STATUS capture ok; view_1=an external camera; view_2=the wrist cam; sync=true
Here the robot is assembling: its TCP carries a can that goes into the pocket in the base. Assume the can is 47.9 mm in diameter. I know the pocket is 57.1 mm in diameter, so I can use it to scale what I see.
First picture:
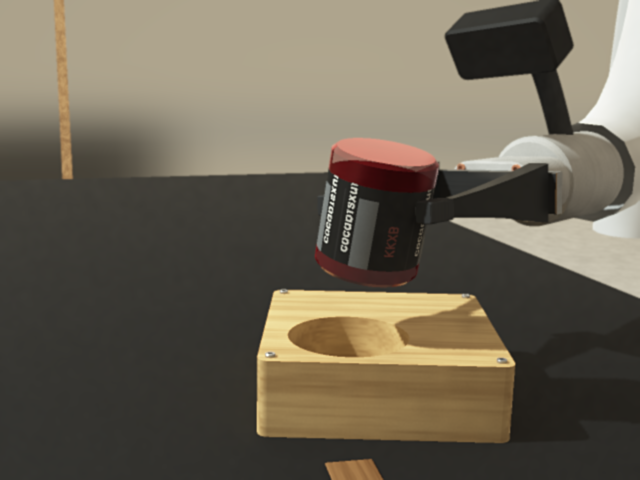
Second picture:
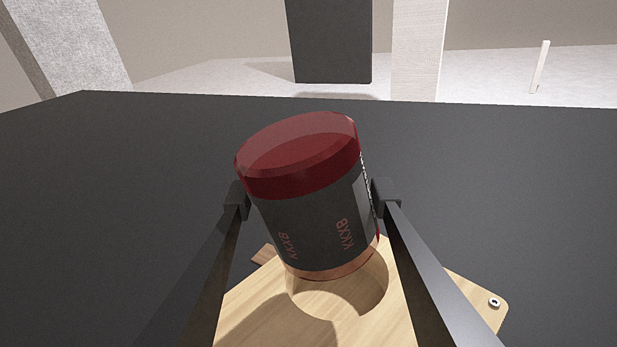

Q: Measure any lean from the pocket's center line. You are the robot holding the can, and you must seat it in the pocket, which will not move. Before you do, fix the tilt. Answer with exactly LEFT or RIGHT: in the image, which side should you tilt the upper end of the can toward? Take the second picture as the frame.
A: RIGHT
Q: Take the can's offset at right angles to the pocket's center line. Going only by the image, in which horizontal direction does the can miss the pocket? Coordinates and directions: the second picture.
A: Leftward
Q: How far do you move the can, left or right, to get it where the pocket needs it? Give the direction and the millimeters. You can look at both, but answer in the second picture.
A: 1.9 mm right
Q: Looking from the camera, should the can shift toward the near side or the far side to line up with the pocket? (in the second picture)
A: Far side
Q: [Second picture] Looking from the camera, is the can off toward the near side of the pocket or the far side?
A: Near side
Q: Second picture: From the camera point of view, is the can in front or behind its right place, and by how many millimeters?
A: In front, 8.2 mm
